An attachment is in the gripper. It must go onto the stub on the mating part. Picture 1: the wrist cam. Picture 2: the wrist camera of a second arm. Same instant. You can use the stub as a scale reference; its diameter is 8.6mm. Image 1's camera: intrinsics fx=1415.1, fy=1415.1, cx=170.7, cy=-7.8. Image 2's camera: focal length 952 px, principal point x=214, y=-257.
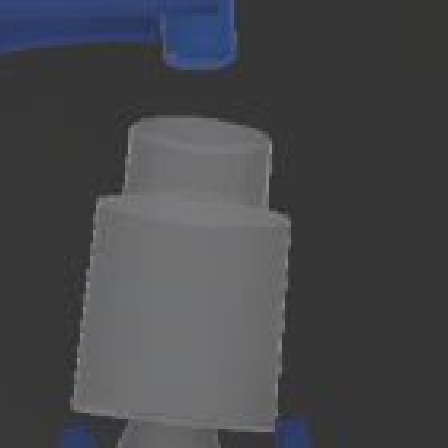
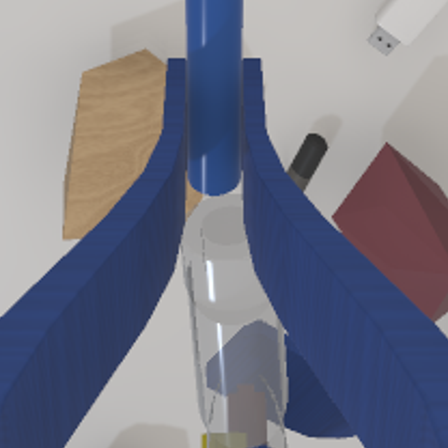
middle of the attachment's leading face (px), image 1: x=201, y=135
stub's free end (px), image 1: x=199, y=64
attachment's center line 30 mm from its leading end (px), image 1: x=174, y=405
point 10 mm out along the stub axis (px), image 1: x=202, y=148
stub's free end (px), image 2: x=214, y=180
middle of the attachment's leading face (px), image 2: x=229, y=225
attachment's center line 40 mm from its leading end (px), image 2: x=245, y=433
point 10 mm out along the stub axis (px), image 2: x=214, y=229
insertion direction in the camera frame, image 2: [0.00, -0.95, -0.31]
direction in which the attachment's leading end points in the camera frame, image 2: [-0.07, -0.98, -0.19]
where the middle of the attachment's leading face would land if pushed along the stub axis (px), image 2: x=229, y=180
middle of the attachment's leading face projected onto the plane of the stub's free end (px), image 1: x=198, y=60
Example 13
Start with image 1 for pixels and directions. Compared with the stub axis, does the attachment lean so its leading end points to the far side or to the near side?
far side
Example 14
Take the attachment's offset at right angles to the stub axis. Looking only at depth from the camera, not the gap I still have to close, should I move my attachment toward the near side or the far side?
Toward the far side.
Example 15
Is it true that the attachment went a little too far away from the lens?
No
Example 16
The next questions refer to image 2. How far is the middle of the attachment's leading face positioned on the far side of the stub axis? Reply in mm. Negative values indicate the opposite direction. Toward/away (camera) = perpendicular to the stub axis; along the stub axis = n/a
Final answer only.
-0.1
